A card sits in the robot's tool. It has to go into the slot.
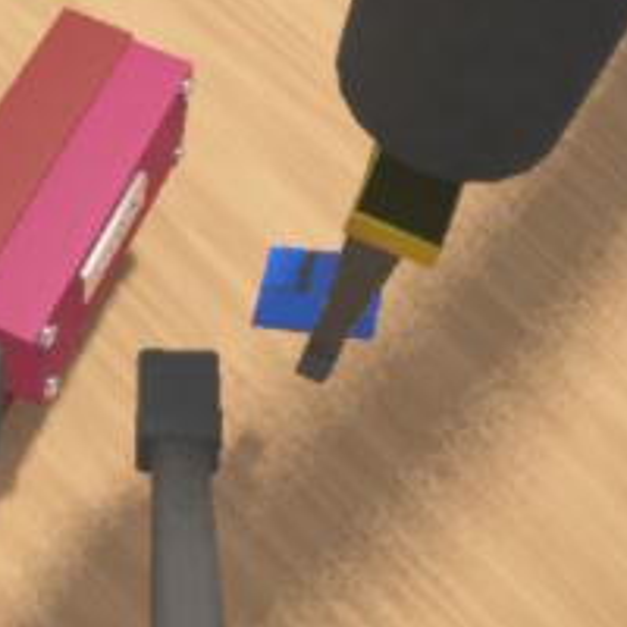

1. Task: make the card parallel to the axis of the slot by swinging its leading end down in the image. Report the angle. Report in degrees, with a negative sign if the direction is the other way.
-17
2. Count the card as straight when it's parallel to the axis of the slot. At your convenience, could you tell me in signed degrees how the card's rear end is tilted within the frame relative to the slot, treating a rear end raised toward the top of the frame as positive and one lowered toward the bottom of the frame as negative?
+17°
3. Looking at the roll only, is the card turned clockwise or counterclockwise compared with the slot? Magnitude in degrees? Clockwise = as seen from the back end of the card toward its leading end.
counterclockwise, 1°
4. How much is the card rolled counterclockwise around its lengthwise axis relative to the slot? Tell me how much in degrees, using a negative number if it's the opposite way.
+1
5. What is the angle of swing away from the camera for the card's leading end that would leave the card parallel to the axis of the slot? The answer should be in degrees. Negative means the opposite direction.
-13
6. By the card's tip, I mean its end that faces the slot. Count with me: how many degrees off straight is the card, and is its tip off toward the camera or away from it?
13 degrees, away from the camera.
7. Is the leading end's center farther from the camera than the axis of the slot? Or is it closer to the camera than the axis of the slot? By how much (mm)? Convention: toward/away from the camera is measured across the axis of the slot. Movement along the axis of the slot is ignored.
Can't tell exactly from this view: somewhere between 17 mm closer and 2 mm farther. I'd look again from closer, or from another side.
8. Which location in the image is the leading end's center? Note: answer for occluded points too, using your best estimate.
(261, 285)
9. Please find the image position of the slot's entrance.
(115, 238)
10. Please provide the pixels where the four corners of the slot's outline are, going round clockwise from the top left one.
(136, 198), (135, 205), (94, 278), (94, 272)
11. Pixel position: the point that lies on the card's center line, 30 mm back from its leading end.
(373, 296)
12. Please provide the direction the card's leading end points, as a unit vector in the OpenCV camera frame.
[-0.92, -0.08, 0.38]
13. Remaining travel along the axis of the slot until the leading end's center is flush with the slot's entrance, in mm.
43 mm
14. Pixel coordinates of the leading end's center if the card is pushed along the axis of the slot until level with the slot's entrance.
(115, 221)
